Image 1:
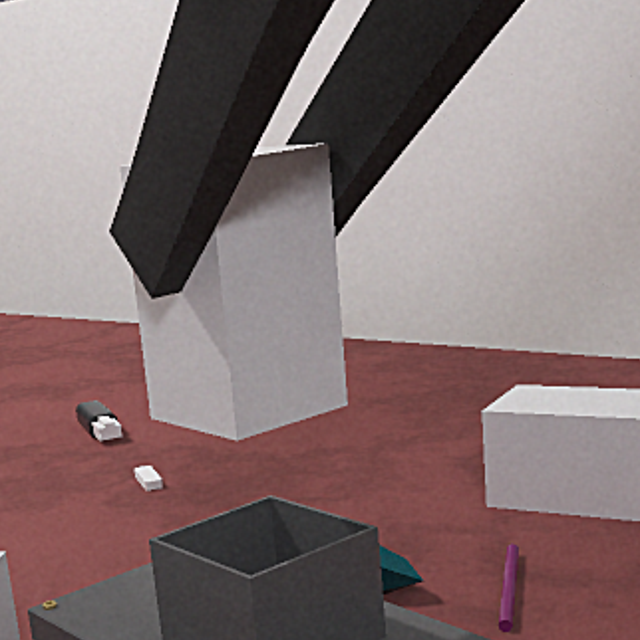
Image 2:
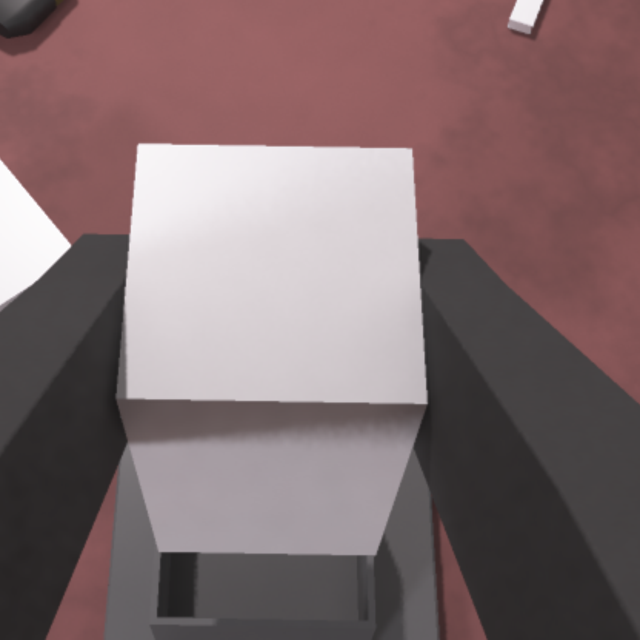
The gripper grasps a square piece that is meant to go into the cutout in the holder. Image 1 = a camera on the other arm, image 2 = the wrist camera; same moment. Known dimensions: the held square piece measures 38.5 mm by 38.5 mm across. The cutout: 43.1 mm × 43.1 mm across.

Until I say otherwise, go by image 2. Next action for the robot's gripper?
It's lined up and straight, so guide it straight in.
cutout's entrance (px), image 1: (261, 533)
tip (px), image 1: (247, 411)
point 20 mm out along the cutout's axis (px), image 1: (254, 466)
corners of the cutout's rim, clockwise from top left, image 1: (155, 539), (270, 497), (370, 527), (250, 575)
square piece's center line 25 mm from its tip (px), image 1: (238, 322)
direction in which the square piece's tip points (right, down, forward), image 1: [0.12, 0.95, 0.29]
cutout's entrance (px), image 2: (264, 515)
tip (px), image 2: (268, 450)
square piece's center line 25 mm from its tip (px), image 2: (270, 397)
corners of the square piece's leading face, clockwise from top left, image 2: (170, 354), (369, 357), (375, 555), (158, 551)
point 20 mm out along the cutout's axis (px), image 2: (264, 484)
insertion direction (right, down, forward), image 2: [0.00, 0.50, 0.87]
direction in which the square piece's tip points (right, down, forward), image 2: [0.00, 0.49, 0.87]
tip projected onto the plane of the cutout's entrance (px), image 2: (267, 509)
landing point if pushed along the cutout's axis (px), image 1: (260, 531)

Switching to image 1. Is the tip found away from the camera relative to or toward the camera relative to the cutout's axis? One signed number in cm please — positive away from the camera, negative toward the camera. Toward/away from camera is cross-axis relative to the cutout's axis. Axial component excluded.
0.14

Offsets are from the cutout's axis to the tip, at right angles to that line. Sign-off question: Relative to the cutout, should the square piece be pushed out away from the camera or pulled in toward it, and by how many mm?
In toward the camera, 1.4 mm
